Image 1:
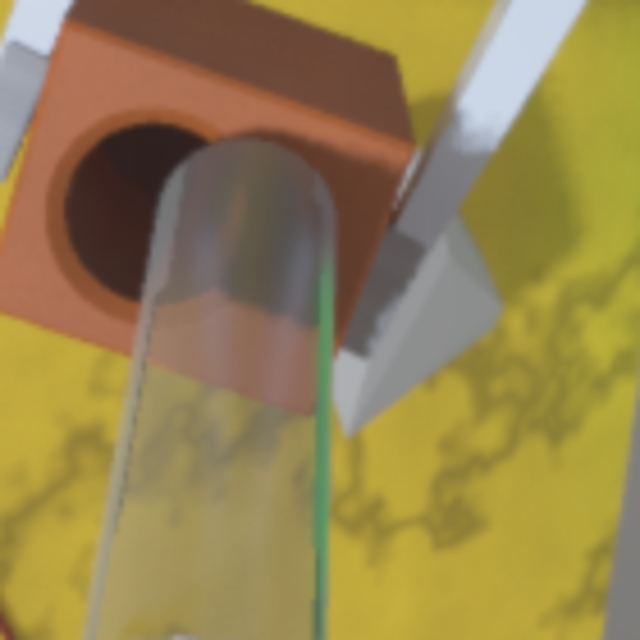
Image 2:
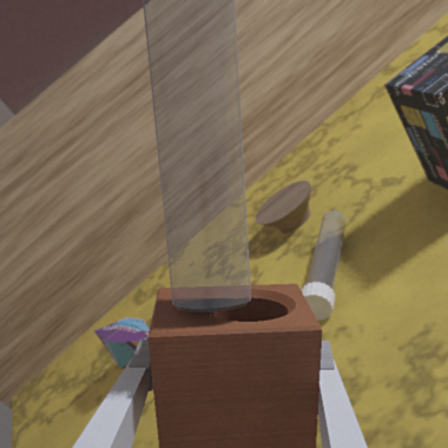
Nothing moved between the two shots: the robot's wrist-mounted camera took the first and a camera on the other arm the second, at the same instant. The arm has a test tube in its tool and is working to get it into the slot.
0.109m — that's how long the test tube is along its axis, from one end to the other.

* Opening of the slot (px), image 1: [155, 220]
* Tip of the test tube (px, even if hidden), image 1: [247, 220]
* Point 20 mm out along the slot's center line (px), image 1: [144, 272]
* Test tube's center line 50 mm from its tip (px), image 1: [224, 452]
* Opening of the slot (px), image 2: [248, 304]
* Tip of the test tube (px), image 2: [212, 304]
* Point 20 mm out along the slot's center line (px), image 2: [248, 228]
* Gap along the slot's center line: 0.0016 m
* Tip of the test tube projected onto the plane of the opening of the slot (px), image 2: [212, 310]
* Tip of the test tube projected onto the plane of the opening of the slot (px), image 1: [247, 216]
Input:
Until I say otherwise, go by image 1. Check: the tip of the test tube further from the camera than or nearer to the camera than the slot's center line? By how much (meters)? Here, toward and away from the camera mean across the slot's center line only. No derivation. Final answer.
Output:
Nearer, 0.0021 m
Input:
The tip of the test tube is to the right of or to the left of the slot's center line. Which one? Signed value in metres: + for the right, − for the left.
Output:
+0.0102
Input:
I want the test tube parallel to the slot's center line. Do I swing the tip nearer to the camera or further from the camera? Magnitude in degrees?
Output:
Further, 9.6 deg
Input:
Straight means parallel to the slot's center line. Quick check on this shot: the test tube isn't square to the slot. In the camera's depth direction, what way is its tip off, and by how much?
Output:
Toward the camera, 9.6°
